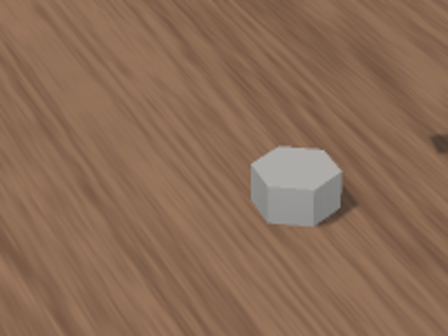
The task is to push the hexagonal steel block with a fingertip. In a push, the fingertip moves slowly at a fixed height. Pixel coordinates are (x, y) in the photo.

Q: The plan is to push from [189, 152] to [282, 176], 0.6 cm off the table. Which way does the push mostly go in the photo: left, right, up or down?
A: right

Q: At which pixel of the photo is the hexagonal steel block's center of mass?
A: [295, 185]

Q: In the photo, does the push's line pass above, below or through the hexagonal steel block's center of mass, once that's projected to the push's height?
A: Above it

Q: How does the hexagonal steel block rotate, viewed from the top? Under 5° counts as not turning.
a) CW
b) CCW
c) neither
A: a
